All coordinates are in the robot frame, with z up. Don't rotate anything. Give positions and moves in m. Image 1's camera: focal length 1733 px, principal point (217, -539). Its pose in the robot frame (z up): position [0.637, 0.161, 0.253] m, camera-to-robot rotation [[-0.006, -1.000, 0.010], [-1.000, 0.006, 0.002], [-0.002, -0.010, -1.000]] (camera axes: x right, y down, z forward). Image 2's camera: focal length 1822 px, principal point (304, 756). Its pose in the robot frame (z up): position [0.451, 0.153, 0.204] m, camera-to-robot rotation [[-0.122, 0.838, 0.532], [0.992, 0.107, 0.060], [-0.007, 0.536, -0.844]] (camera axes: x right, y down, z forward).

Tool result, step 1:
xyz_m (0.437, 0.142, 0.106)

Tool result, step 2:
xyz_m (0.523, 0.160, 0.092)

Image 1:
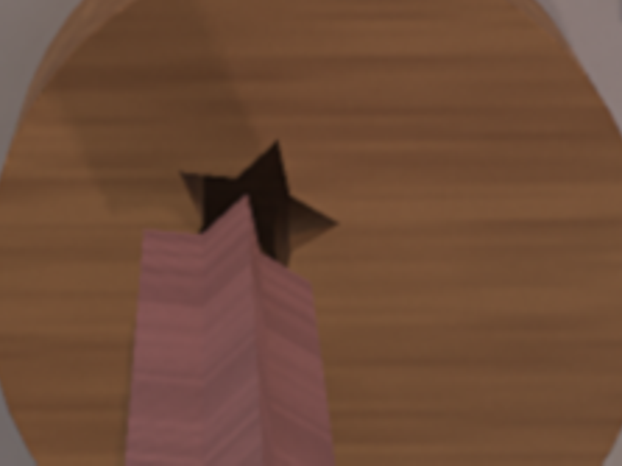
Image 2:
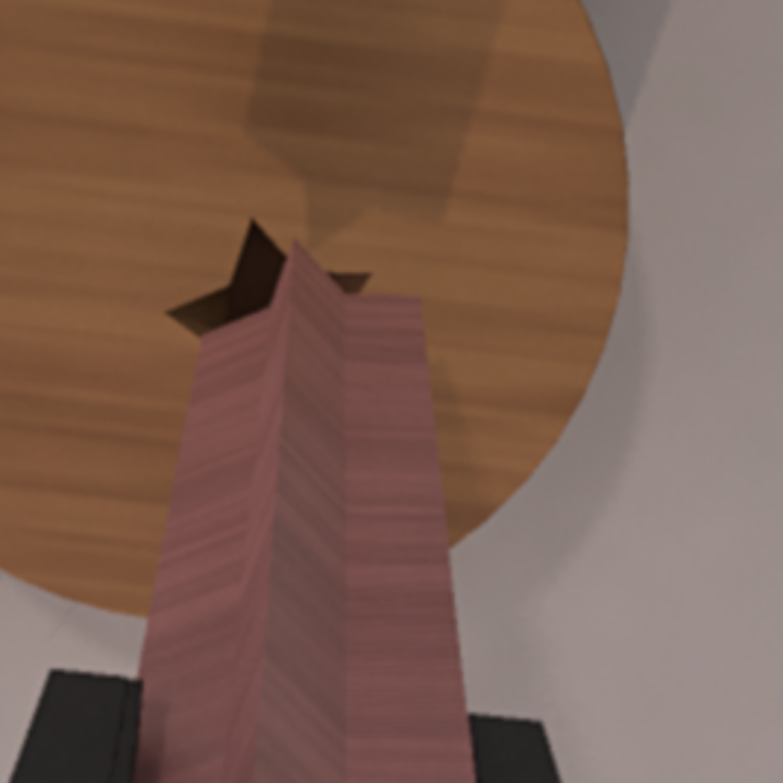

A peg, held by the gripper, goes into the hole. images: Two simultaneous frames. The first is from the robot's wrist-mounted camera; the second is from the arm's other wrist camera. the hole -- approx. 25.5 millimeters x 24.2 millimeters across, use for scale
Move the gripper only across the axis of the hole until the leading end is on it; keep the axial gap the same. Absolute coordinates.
(0.525, 0.155, 0.092)
